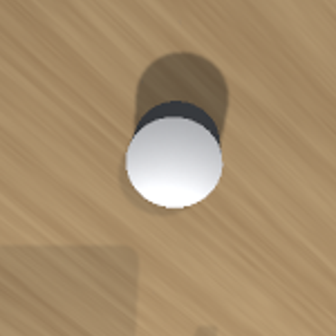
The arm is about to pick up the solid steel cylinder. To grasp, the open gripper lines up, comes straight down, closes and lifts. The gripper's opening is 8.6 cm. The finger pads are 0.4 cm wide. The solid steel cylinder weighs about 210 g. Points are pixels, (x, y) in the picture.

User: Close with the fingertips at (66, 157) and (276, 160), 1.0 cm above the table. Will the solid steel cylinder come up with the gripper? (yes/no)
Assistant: yes
